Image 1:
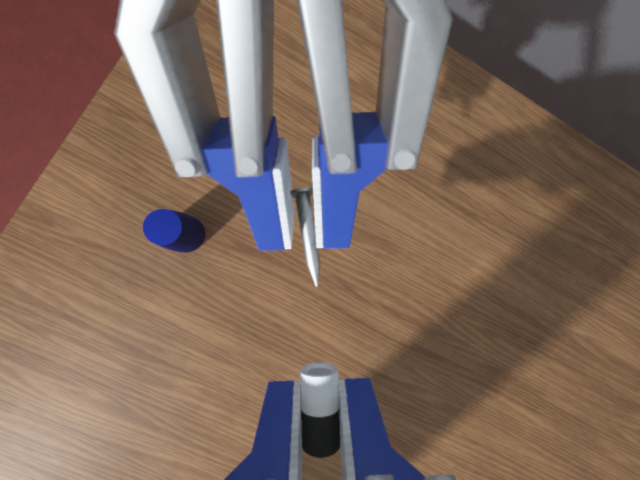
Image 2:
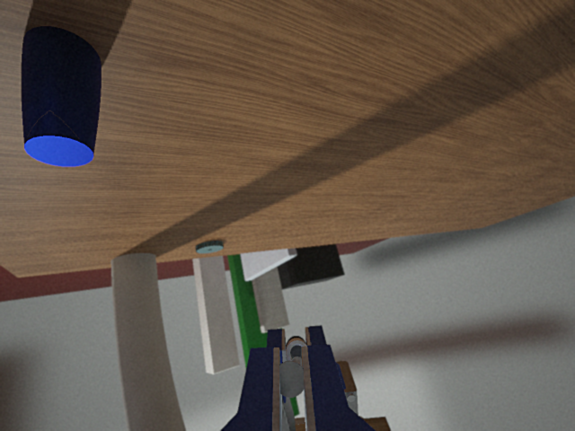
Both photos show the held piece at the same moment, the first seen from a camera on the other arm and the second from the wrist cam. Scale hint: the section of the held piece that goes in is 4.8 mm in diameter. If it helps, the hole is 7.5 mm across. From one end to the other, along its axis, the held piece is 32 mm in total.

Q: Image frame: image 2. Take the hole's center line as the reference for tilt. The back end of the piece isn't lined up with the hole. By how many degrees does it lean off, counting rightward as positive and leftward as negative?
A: -7°
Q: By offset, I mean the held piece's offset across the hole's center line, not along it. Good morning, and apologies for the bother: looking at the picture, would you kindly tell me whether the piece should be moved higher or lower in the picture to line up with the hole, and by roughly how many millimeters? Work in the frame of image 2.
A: Lower, by 1.6 mm
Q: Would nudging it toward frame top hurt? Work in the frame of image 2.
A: Yes
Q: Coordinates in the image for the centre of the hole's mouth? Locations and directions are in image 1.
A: (319, 369)
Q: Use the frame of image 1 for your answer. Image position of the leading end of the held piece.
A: (316, 286)
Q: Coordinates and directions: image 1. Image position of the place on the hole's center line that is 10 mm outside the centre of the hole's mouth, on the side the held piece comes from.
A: (318, 337)
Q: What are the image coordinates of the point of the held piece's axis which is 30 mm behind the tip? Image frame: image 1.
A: (302, 196)
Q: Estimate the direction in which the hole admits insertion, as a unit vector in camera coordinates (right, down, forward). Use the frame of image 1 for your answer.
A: [0.03, 1.00, -0.04]
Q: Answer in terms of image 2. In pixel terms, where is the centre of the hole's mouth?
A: (297, 353)
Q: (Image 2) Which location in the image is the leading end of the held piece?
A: (298, 359)
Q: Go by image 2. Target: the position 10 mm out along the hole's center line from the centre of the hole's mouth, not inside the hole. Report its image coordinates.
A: (298, 356)
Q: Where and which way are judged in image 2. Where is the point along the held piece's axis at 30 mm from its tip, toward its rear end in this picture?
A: (290, 377)
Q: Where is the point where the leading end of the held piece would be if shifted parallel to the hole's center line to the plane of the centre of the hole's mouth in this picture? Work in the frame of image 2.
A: (297, 349)
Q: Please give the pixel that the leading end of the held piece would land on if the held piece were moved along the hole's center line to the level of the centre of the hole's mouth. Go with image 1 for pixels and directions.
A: (319, 367)
